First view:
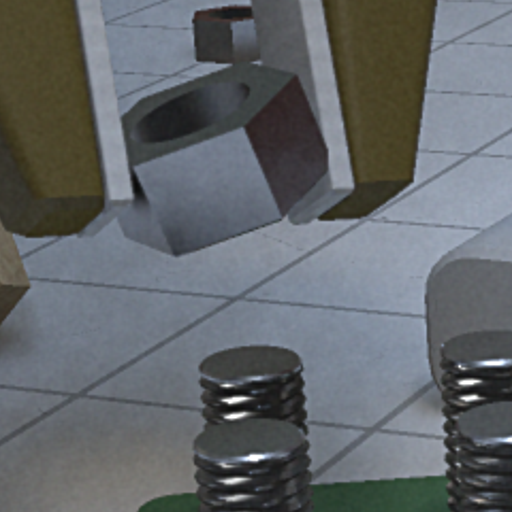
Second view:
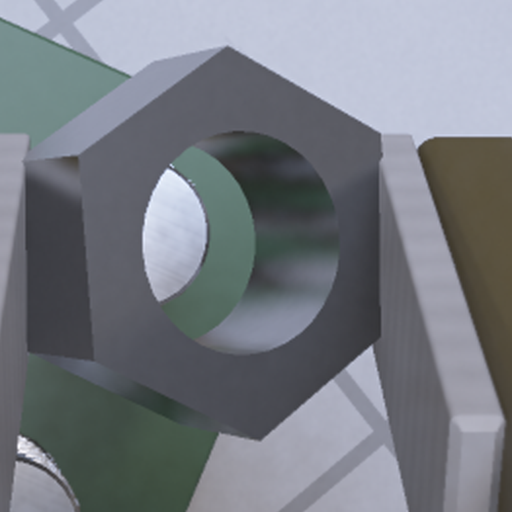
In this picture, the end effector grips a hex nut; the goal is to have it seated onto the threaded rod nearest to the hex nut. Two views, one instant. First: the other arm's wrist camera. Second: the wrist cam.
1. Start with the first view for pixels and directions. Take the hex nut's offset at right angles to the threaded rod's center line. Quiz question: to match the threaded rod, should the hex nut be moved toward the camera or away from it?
Toward it
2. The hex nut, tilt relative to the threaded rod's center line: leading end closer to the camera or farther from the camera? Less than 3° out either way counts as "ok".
Farther
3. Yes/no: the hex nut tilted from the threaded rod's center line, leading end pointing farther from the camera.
Yes
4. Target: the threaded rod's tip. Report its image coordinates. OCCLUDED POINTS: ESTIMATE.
(248, 437)
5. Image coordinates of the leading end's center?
(230, 202)
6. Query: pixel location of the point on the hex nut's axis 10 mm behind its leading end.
(191, 114)
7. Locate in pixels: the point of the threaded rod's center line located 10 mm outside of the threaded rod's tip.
(240, 345)
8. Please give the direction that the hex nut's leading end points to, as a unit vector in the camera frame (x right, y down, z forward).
[0.32, 0.82, 0.48]
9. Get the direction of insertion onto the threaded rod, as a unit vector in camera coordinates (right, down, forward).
[0.03, 0.93, 0.38]
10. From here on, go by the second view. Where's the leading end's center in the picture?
(165, 242)
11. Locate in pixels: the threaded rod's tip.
(134, 232)
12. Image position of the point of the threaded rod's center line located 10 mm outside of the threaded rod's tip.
(149, 228)
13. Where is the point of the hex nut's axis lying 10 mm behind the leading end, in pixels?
(242, 242)
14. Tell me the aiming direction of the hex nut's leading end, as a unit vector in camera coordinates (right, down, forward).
[-0.42, 0.08, 0.90]
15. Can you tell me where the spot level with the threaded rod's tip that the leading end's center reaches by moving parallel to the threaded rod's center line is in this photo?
(125, 250)
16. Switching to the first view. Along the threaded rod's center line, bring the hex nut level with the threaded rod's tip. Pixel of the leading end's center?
(249, 432)
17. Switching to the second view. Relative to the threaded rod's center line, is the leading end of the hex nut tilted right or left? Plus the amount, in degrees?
19° left
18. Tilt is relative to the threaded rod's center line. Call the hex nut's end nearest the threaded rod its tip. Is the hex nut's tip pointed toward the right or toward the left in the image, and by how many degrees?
Toward the left, 19°
